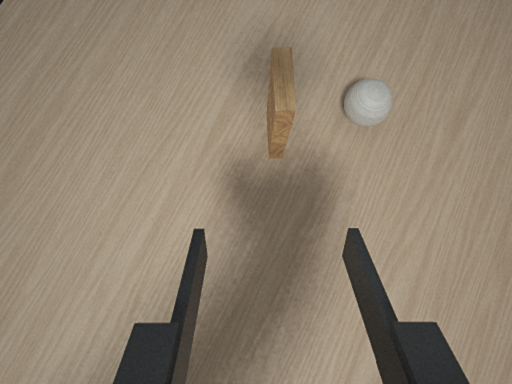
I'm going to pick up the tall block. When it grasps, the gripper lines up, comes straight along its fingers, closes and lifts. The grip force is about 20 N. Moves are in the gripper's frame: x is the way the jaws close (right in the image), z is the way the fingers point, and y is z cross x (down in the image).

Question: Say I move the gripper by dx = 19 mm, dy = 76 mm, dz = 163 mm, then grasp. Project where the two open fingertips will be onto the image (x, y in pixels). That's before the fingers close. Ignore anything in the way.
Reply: (249, 189) and (313, 189)

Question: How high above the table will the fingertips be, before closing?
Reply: 17 mm

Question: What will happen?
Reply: The fingers miss it, and close on air.

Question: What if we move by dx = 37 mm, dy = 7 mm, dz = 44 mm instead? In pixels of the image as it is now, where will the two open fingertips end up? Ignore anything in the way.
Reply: (274, 202) and (383, 202)

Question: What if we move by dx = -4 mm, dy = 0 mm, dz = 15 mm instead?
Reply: (201, 223) and (330, 223)
